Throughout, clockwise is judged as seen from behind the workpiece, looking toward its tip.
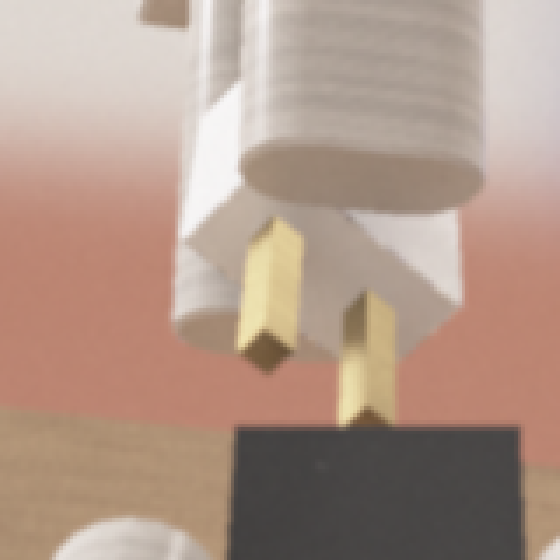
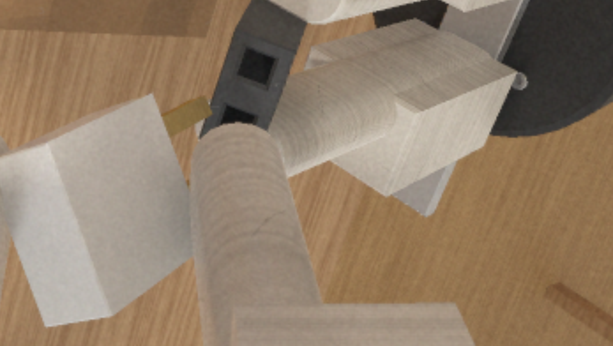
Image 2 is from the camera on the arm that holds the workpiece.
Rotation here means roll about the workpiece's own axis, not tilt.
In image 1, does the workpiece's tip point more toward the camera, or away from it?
Toward

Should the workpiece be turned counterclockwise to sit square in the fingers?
No
